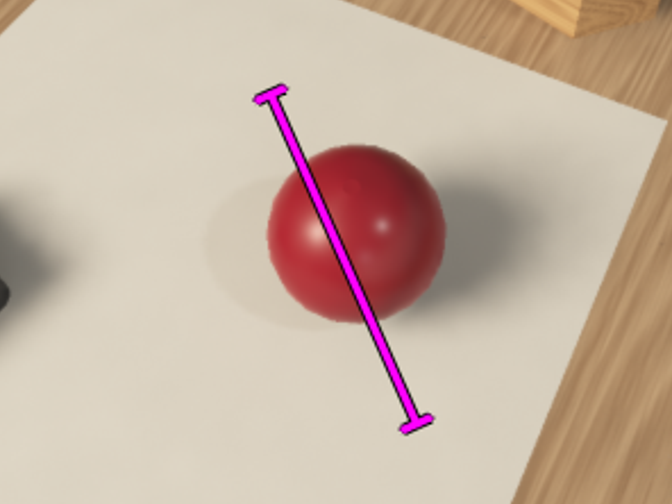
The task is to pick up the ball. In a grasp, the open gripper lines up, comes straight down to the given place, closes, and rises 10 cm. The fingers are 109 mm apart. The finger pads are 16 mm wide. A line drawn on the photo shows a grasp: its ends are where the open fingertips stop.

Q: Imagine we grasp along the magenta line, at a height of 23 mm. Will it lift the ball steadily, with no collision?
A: Yes
